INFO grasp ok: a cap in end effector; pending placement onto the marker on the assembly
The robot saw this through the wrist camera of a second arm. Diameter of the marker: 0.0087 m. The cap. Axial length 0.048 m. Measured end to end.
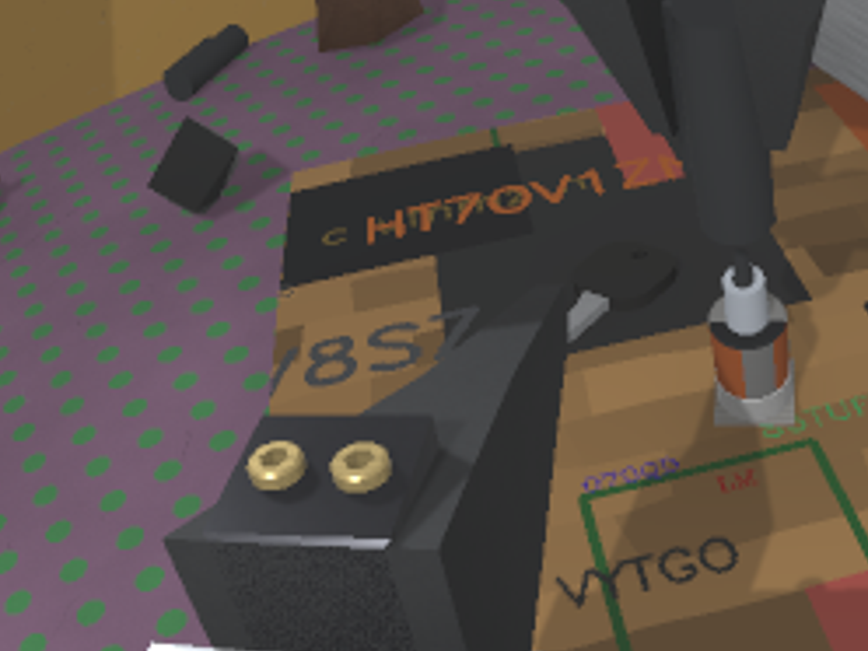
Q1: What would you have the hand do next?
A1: It's lined up and straight, so slide it straight on.
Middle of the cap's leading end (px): [737, 218]
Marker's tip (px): [740, 253]
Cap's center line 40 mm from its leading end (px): [719, 42]
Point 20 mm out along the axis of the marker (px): [733, 176]
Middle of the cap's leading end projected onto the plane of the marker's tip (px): [740, 253]
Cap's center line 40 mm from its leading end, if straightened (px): [719, 42]
